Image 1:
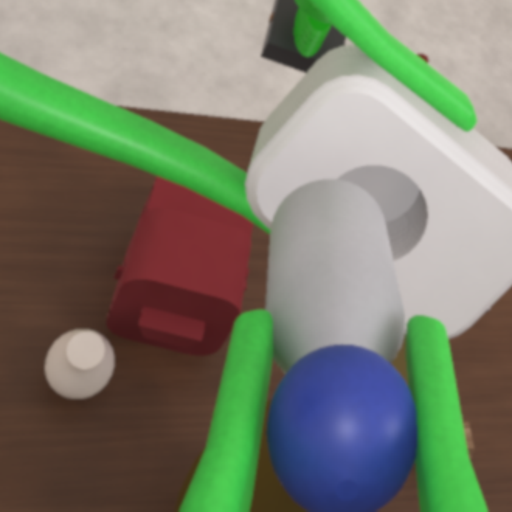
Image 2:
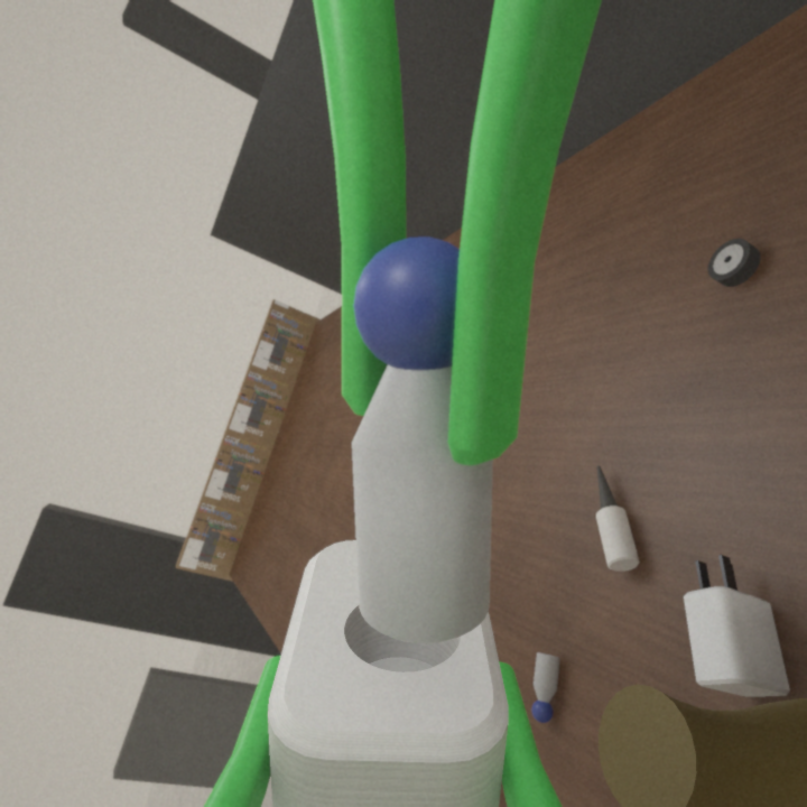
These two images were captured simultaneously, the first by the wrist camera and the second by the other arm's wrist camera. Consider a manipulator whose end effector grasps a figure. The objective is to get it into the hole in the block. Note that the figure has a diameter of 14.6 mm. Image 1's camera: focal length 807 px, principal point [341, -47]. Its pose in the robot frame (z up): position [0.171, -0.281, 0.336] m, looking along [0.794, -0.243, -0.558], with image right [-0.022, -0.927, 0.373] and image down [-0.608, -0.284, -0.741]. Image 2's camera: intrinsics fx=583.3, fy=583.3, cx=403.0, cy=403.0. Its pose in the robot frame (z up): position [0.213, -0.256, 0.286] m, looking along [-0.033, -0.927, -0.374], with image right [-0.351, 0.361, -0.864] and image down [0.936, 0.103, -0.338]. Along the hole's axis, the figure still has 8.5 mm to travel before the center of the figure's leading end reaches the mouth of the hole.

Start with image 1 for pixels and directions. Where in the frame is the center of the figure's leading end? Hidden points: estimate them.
[328, 231]
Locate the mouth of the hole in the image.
[374, 215]
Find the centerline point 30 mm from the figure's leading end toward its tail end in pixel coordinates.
[340, 400]
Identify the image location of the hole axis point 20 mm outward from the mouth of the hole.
[378, 303]
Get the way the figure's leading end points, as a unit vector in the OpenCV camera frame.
[-0.05, -0.17, 0.98]
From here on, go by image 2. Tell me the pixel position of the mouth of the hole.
[402, 628]
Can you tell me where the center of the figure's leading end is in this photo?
[423, 603]
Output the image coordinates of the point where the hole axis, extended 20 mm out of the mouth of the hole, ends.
[408, 486]
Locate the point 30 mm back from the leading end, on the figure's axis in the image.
[421, 339]
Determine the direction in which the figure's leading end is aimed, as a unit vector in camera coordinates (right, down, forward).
[0.02, 0.96, 0.26]
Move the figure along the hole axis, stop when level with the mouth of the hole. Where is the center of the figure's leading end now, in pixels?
[420, 664]
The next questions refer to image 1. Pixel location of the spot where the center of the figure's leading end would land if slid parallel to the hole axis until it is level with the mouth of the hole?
[330, 199]
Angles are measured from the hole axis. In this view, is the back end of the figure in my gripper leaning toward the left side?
No
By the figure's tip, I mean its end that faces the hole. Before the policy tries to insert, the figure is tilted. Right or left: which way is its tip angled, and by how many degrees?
Left, 4 degrees
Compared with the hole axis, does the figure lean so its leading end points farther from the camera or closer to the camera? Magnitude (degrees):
0°
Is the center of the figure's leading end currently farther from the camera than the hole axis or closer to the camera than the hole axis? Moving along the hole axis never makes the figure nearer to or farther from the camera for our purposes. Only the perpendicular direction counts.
Closer
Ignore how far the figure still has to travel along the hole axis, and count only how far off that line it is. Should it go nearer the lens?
No
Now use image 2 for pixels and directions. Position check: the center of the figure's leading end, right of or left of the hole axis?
Right
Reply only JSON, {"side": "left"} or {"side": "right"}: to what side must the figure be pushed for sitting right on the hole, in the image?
{"side": "left"}
